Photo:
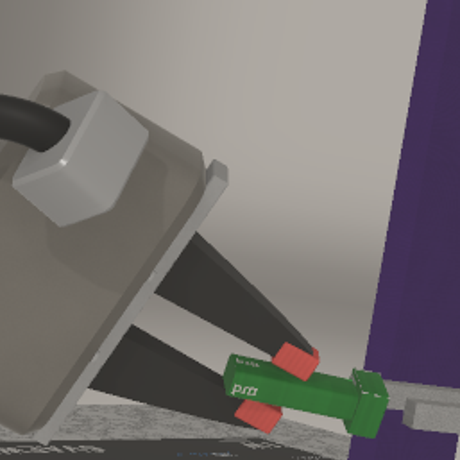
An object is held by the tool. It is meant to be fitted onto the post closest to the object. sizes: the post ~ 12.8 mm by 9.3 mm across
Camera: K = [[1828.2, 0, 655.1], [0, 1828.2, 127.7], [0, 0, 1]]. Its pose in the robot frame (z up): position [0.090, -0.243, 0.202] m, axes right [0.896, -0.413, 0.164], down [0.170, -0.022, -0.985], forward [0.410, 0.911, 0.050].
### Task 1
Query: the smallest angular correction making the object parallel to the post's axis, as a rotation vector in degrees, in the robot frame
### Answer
[0, -5, 0]

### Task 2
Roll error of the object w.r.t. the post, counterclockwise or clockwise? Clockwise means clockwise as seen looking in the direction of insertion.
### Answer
Clockwise

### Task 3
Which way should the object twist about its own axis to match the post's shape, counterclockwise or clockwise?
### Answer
Counterclockwise

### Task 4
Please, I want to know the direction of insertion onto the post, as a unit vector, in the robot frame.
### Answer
[1.00, 0.00, 0.00]

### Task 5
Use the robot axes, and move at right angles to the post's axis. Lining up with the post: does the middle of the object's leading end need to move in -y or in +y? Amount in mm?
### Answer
-y, 10.0 mm

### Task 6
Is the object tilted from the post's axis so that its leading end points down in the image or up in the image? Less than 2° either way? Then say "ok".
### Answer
Down

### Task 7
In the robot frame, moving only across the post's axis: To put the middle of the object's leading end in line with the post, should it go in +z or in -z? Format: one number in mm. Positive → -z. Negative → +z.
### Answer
0.0

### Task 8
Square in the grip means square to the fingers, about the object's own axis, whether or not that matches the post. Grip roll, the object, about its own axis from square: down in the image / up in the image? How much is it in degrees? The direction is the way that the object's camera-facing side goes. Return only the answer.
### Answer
Up, 1°

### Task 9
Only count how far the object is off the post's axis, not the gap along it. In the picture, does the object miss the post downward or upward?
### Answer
It misses upward in the picture.

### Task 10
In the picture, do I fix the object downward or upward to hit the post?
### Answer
Fix it downward in the picture.

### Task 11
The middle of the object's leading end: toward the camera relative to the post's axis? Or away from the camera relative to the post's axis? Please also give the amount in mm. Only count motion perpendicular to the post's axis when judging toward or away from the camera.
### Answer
Away, 9.9 mm

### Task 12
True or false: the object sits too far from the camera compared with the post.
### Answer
True

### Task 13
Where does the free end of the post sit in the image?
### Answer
[409, 413]

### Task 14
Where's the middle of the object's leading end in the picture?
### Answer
[377, 405]

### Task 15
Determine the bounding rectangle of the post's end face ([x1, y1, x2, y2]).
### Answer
[402, 397, 416, 428]

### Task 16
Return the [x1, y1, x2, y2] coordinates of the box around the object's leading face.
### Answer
[364, 372, 390, 440]

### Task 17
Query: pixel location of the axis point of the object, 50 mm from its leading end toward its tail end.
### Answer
[244, 377]

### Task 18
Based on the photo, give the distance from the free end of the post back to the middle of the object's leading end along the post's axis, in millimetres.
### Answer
9.2 mm

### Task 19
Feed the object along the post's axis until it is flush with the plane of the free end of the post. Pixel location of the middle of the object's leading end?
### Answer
[401, 408]

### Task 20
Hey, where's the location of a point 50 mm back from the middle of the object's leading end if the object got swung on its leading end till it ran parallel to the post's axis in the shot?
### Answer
[241, 390]
